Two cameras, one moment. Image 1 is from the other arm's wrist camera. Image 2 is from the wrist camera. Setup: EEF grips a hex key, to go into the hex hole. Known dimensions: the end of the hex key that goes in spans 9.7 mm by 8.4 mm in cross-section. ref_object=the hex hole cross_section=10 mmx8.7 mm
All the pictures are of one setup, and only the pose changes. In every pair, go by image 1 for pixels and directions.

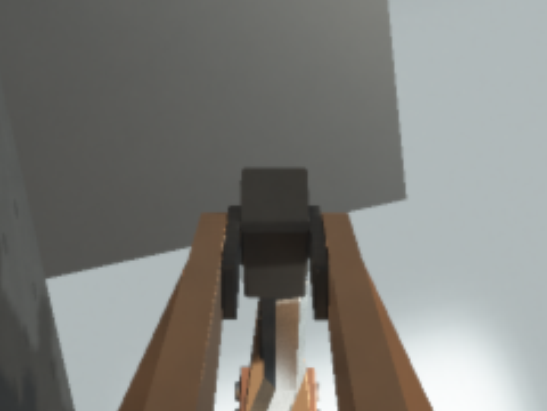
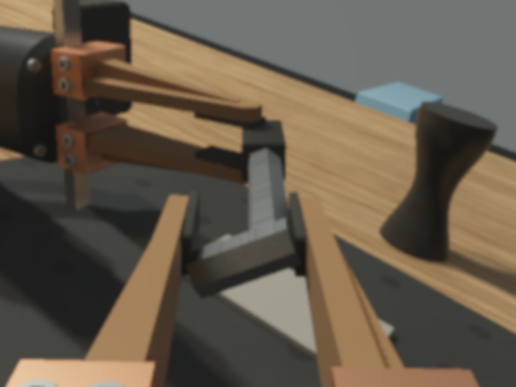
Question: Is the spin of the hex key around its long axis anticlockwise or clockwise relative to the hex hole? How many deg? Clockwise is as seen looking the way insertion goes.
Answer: anticlockwise, 22.3°
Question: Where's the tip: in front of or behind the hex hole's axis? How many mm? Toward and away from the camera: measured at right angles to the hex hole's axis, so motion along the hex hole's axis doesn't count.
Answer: 0 mm
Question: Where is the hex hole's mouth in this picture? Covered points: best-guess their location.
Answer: (274, 267)
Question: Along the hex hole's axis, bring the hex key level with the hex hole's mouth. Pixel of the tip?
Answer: (284, 267)

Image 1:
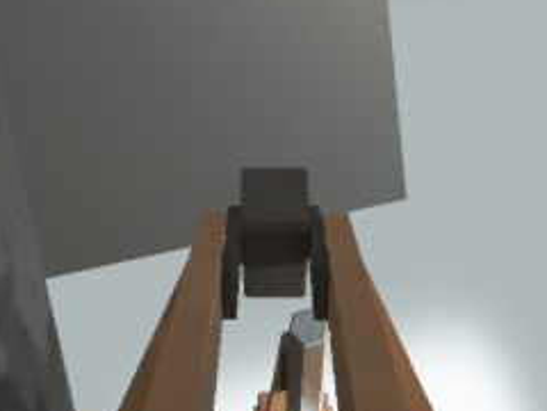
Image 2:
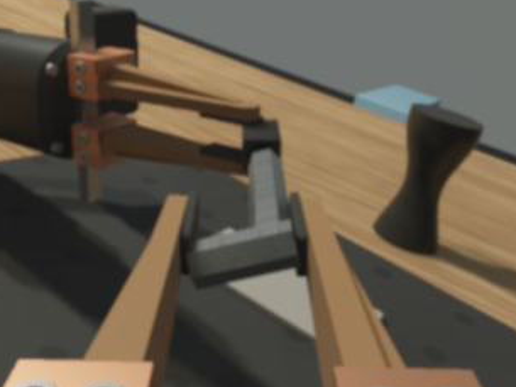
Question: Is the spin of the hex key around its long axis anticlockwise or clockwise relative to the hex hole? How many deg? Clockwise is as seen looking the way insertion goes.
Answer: anticlockwise, 14.8°
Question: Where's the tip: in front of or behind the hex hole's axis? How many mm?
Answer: behind, 1 mm
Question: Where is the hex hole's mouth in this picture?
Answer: (274, 267)
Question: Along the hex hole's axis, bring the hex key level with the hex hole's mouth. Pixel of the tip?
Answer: (313, 266)

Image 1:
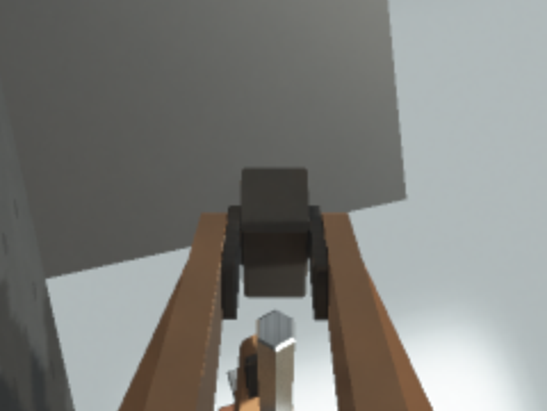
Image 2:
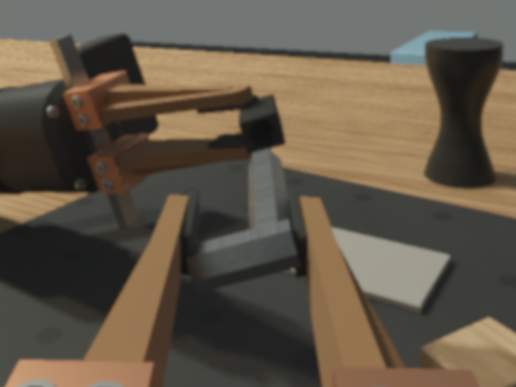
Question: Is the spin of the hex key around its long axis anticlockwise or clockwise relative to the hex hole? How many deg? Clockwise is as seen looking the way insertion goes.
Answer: 0.0°
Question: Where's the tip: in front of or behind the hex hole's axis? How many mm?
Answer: 0 mm
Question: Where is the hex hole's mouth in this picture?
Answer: (274, 267)
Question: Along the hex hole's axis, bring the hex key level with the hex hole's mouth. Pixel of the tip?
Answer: (275, 266)

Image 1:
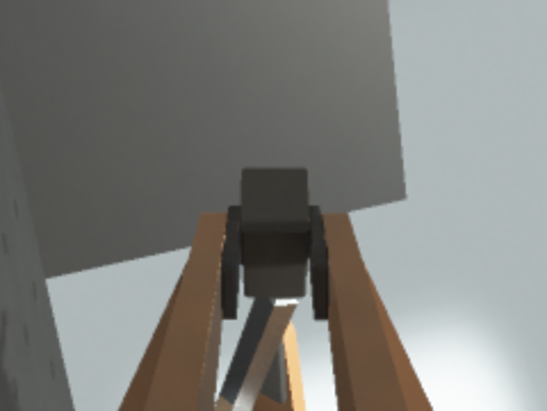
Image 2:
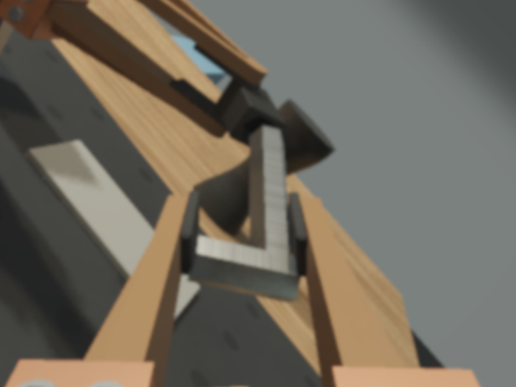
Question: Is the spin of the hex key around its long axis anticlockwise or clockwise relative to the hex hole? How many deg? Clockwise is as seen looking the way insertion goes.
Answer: anticlockwise, 18.3°
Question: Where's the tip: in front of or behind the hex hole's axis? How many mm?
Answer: 0 mm
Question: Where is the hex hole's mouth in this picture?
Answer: (274, 267)
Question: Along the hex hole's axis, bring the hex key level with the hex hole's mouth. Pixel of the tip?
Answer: (282, 266)
